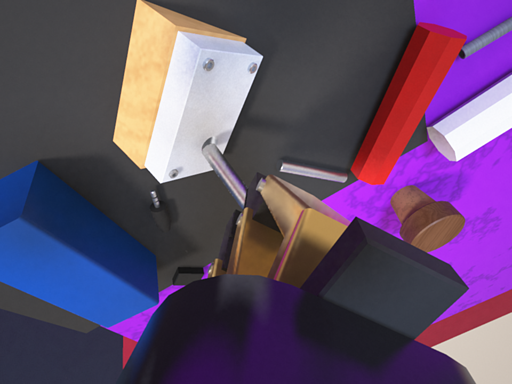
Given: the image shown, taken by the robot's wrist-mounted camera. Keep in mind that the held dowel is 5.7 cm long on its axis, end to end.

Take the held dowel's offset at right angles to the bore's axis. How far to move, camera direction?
4 mm away from the camera.
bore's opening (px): [210, 145]
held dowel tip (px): [208, 148]
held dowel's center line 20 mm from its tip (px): [230, 178]
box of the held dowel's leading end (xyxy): [201, 142, 215, 154]
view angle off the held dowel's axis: 62°
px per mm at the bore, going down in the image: 1.9
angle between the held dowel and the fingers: 55°
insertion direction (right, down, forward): [-0.67, -0.64, 0.37]
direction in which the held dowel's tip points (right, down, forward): [-0.58, -0.77, 0.29]
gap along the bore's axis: 3 mm
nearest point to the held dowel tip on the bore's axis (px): [213, 148]
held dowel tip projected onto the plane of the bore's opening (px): [204, 144]
